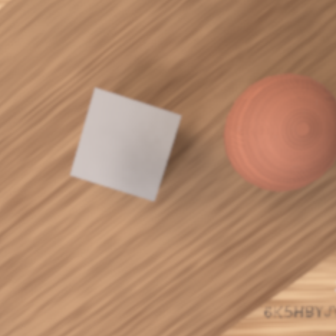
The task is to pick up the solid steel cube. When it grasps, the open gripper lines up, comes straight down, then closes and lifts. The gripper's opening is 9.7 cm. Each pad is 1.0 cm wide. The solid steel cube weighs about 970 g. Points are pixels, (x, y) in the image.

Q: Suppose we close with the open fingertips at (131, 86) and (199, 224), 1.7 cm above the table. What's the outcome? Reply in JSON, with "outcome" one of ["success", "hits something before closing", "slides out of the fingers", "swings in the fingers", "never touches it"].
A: {"outcome": "slides out of the fingers"}
